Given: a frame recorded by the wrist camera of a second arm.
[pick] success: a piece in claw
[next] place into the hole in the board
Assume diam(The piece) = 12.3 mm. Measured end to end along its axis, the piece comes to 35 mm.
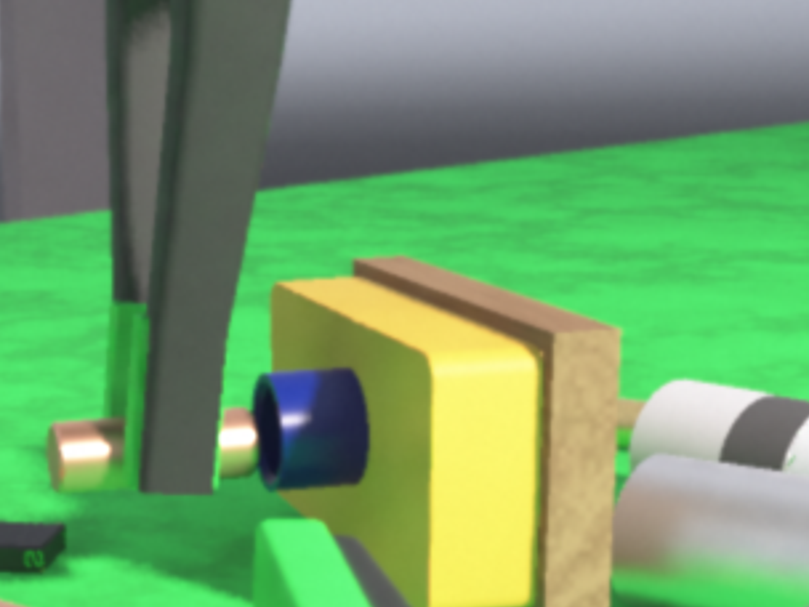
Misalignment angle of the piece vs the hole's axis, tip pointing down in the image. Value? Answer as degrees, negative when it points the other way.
0
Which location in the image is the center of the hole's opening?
[266, 432]
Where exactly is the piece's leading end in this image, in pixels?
[249, 442]
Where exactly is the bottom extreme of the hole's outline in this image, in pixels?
[269, 477]
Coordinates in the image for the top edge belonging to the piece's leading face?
[246, 410]
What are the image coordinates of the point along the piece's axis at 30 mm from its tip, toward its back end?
[80, 456]
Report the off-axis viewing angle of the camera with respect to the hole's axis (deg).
75°
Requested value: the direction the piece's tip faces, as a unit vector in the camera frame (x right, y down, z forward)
[0.98, -0.09, 0.16]
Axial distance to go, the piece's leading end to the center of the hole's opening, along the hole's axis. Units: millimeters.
2.4 mm
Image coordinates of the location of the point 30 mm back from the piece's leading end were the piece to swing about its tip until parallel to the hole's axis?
[78, 454]
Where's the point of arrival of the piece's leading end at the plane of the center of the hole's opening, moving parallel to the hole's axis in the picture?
[262, 441]
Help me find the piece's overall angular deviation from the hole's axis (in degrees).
3°
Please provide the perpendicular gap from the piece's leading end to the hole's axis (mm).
3.3 mm
